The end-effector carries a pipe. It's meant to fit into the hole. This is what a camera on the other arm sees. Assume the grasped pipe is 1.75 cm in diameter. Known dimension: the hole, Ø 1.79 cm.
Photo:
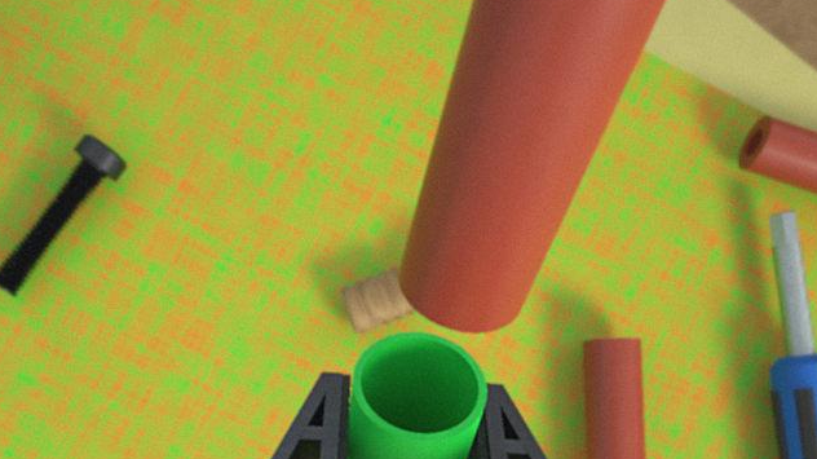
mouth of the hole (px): (419, 383)
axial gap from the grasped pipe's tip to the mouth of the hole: 18 mm

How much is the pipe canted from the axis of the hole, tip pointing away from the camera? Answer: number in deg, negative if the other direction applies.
-3

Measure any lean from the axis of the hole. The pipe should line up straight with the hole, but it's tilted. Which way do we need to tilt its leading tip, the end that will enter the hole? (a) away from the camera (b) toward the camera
a

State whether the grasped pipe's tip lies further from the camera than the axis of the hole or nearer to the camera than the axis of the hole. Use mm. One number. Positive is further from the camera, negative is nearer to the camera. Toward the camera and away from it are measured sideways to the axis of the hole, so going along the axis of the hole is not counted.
4
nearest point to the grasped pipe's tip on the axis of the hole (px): (437, 303)
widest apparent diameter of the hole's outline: 119 px
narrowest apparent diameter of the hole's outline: 94 px
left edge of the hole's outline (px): (362, 370)

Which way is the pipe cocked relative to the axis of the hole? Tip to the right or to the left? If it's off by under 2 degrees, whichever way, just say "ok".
left
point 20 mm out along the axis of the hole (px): (439, 293)
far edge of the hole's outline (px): (430, 339)
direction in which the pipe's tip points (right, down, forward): [-0.15, 0.63, 0.77]
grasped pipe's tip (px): (460, 284)
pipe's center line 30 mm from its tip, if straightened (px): (509, 88)
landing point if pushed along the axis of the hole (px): (441, 365)
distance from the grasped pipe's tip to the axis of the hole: 5 mm
